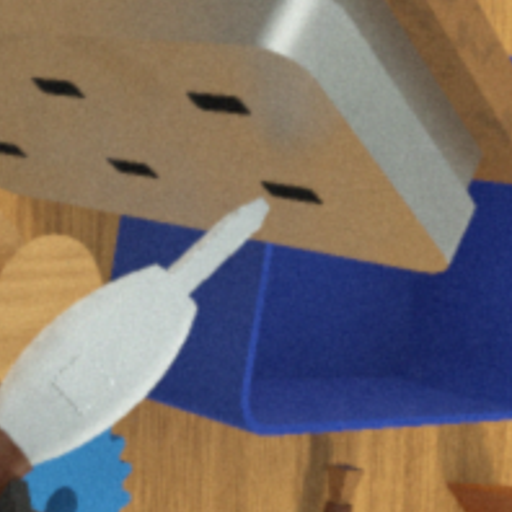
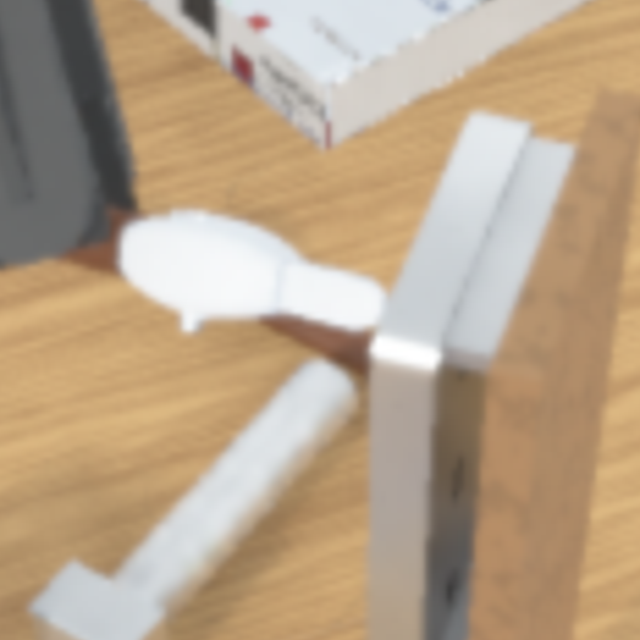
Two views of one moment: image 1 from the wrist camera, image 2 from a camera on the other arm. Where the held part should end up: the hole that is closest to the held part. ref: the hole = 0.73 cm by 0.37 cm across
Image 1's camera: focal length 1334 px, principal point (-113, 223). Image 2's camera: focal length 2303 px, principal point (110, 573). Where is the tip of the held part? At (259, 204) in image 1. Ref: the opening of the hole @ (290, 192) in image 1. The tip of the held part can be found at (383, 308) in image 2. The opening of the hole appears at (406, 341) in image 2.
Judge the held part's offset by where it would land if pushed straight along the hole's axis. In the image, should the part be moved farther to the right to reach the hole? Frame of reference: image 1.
Yes

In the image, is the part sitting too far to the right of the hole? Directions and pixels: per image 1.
No

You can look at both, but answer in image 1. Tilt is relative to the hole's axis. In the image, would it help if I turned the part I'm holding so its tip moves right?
No

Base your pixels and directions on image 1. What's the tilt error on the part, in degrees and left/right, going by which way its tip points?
18.0° right

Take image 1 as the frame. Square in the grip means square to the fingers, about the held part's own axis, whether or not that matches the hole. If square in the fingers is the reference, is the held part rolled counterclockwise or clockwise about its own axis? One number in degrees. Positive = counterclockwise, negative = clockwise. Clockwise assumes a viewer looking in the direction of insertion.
2.4

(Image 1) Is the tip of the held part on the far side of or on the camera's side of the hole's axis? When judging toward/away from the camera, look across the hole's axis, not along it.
Camera's side

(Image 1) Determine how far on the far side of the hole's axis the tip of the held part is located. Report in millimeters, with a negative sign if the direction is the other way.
-3

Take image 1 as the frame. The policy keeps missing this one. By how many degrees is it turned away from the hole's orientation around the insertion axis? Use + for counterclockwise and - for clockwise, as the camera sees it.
36.6°

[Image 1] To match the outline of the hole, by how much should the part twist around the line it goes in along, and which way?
Clockwise, 36.6°.
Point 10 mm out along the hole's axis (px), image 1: (253, 266)
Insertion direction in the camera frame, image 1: [0.49, -0.84, 0.23]
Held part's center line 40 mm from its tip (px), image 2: (132, 246)
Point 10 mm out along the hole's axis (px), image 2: (329, 323)
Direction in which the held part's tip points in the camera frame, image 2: [0.78, 0.27, -0.56]
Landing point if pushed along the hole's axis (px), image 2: (416, 316)
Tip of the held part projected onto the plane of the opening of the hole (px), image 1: (275, 172)
